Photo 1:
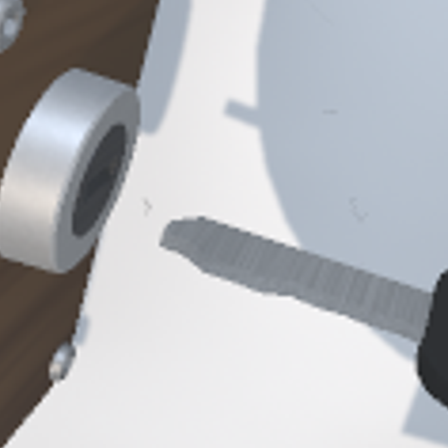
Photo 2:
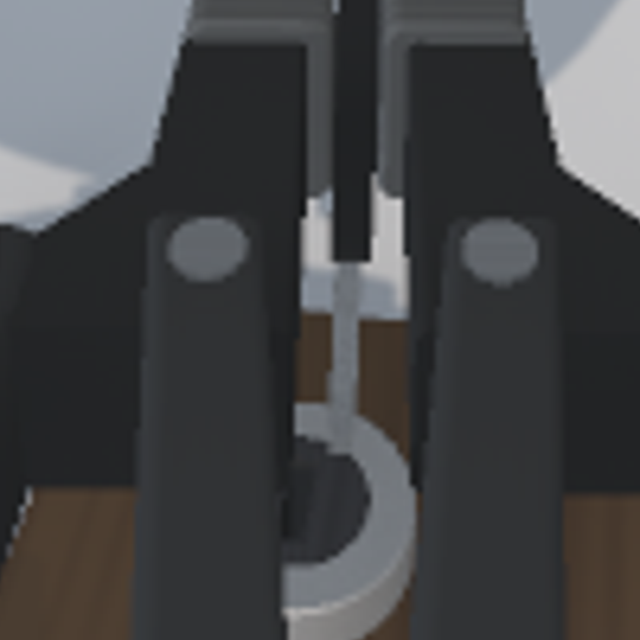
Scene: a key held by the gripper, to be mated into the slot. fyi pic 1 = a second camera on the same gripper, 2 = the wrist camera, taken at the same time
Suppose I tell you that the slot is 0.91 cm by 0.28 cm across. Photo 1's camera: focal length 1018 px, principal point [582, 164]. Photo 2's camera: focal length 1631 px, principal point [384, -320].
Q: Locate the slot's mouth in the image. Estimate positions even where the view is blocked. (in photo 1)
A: [100, 179]
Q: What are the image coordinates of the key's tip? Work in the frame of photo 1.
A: [164, 233]
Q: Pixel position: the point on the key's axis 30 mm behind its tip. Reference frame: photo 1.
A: [397, 309]
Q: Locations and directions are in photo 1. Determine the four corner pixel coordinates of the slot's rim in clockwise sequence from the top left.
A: [87, 182], [116, 157], [111, 177], [82, 203]
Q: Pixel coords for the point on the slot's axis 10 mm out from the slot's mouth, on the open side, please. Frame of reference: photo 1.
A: [182, 205]
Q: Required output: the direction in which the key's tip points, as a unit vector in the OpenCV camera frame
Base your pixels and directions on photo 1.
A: [-0.93, -0.34, -0.17]
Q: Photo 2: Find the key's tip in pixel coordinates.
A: [340, 443]
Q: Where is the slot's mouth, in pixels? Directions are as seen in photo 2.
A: [297, 499]
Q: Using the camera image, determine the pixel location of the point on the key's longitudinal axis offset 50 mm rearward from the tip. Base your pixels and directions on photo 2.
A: [356, 34]
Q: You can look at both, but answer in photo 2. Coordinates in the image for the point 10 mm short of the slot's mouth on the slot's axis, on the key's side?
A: [296, 430]
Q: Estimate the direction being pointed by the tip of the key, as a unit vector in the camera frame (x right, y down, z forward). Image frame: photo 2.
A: [-0.04, 0.89, 0.45]
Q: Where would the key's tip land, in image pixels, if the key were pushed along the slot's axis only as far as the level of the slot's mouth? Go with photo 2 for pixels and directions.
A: [340, 504]
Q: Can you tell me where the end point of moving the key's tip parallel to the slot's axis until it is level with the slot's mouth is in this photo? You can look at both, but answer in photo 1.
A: [92, 211]
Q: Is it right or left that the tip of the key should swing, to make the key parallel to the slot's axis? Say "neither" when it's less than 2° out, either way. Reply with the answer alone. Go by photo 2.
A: neither
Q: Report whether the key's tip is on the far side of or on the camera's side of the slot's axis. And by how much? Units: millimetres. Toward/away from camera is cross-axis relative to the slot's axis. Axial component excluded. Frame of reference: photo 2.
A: camera's side, 0.7 mm
